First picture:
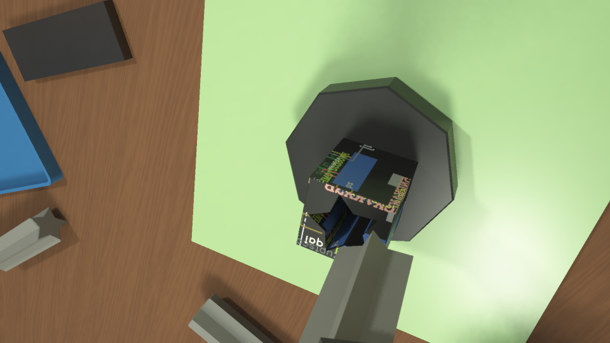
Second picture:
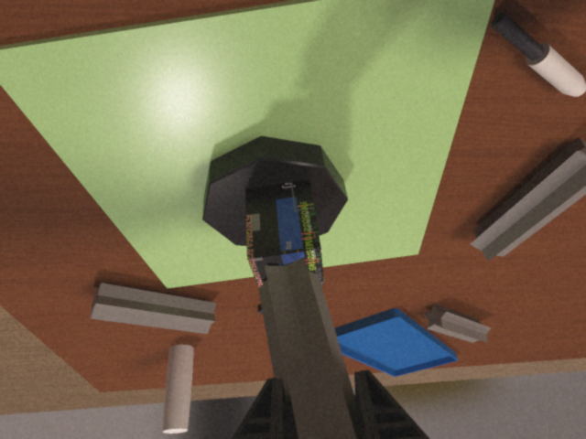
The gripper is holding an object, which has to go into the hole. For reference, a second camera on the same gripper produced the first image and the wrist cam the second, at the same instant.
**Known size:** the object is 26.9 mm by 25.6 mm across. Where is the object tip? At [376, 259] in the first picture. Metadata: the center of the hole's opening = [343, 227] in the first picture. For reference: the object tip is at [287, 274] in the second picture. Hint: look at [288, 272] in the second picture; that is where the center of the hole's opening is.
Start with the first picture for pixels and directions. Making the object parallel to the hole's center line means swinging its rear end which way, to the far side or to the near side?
Near side
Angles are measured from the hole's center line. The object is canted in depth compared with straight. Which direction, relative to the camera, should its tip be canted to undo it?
Away from the camera
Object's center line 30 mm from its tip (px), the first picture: [355, 324]
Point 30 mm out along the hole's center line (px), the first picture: [315, 273]
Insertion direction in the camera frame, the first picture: [0.38, -0.42, 0.83]
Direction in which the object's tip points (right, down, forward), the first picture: [0.34, -0.54, 0.77]
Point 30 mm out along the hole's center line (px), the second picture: [294, 333]
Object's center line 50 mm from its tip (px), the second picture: [315, 393]
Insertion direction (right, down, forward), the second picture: [-0.09, -0.80, 0.60]
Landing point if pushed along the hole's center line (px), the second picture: [285, 254]
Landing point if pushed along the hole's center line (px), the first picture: [383, 244]
